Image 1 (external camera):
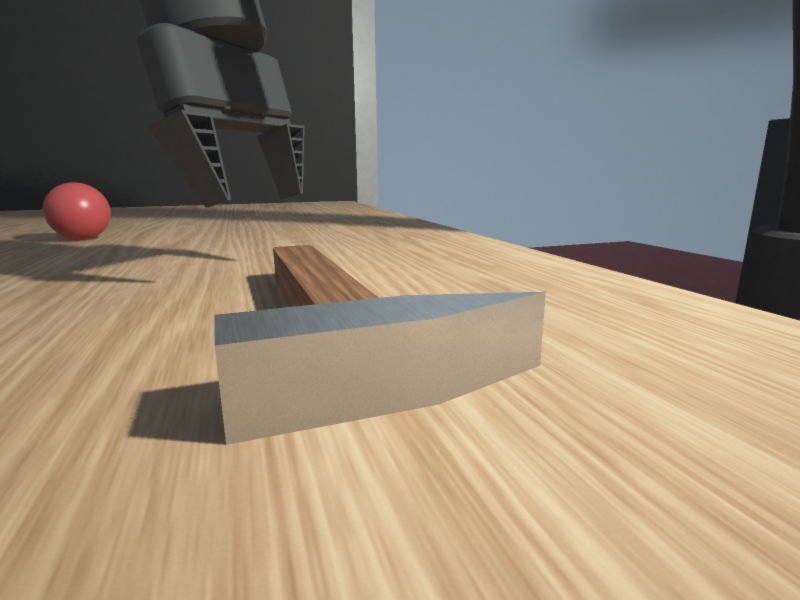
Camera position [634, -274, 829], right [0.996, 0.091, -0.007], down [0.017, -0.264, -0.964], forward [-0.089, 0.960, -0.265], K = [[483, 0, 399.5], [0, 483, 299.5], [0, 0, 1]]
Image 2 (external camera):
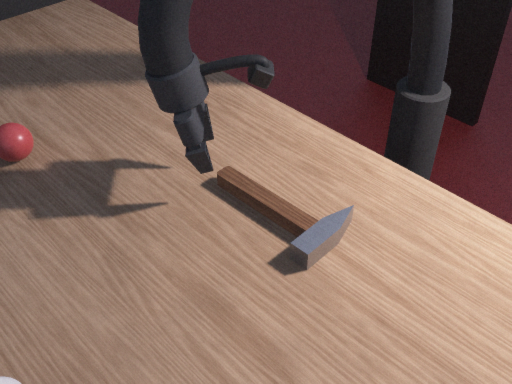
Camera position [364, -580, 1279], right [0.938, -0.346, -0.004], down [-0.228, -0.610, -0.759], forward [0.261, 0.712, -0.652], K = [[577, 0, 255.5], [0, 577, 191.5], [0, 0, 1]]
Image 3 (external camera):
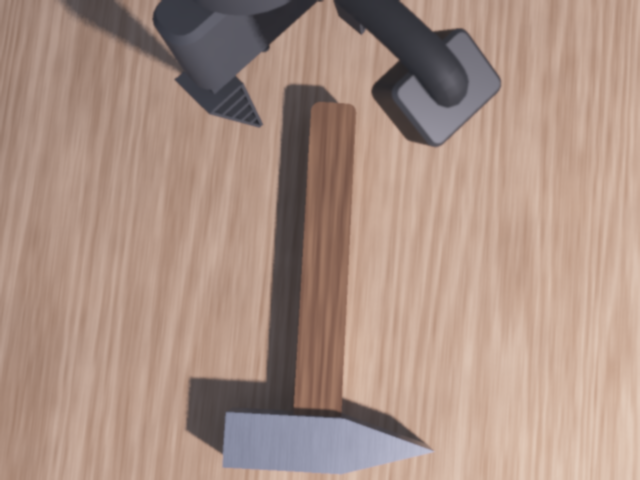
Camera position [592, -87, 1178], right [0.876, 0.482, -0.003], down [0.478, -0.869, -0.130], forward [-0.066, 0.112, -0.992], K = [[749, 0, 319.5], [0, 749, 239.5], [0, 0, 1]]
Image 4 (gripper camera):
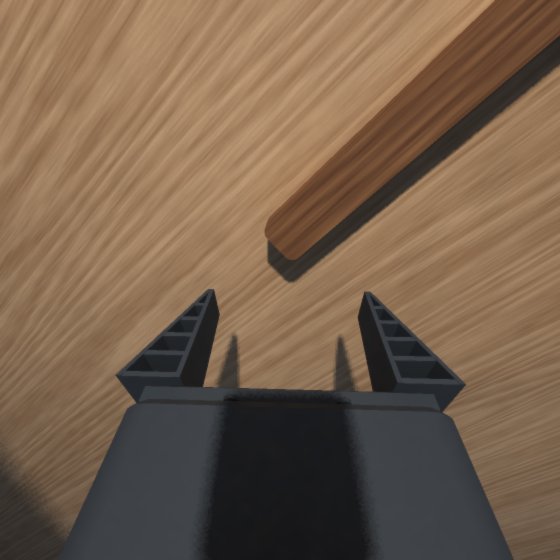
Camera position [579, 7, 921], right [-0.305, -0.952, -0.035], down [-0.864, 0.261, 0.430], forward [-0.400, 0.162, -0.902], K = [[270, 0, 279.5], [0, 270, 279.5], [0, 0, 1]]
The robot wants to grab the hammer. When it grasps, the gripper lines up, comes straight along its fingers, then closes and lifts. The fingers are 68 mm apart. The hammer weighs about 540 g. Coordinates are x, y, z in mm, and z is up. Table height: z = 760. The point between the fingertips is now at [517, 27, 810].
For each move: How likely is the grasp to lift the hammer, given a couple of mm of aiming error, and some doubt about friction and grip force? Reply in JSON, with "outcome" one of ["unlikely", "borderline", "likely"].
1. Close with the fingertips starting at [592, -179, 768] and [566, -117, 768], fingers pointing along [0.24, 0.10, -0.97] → {"outcome": "likely"}
